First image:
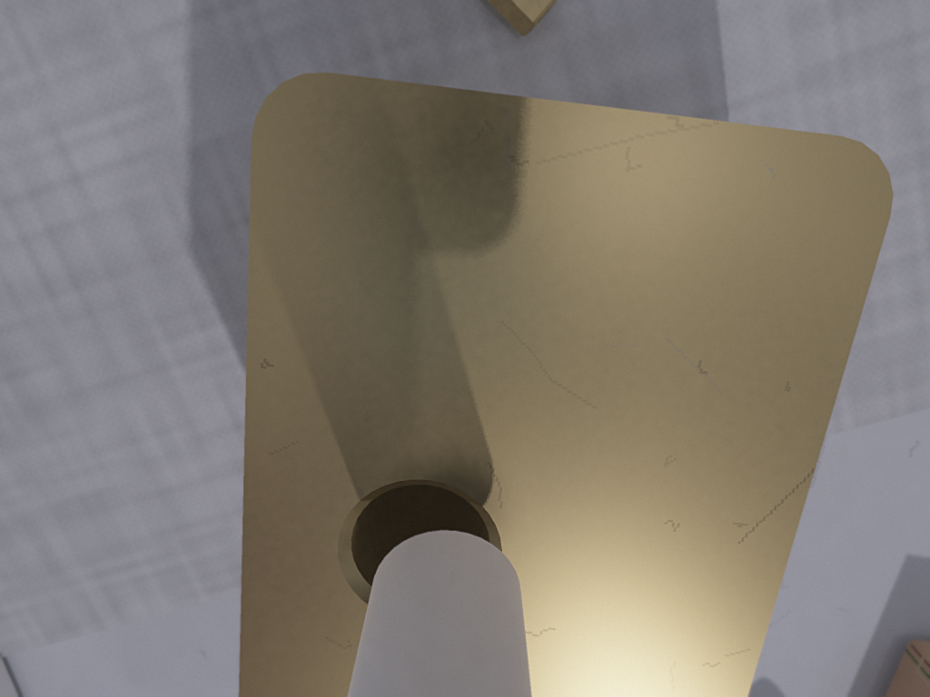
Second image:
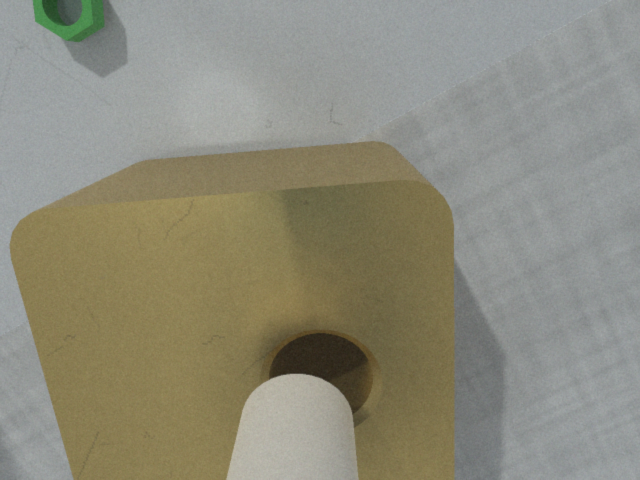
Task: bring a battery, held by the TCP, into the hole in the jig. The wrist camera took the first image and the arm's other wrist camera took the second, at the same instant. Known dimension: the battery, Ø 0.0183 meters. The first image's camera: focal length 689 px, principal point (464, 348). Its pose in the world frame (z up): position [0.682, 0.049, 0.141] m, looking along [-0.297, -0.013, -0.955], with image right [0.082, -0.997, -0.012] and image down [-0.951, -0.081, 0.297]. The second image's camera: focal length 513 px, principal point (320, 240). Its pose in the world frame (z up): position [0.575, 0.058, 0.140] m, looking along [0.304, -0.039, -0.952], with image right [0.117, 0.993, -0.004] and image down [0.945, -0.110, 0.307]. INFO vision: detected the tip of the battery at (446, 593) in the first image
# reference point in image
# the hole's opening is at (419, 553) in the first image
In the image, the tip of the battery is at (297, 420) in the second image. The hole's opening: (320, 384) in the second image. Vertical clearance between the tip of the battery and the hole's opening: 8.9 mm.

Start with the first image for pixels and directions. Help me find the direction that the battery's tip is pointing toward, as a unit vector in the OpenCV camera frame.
[0.01, -0.30, 0.95]
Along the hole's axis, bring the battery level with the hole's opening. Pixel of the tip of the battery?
(449, 552)
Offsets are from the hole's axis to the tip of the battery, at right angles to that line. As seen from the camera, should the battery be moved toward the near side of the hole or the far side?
far
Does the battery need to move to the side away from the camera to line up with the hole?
Yes
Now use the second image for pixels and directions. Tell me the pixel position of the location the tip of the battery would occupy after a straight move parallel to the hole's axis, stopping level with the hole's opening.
(299, 389)
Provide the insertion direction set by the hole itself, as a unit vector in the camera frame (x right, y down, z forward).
[0.00, -0.31, 0.95]
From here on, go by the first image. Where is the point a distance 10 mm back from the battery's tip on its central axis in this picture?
(443, 652)
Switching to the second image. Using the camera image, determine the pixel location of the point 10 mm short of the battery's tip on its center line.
(294, 464)
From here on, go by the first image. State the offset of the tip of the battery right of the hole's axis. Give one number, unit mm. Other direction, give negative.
+3.9
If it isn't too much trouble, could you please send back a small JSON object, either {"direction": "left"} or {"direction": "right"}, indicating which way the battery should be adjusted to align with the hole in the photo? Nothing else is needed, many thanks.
{"direction": "left"}
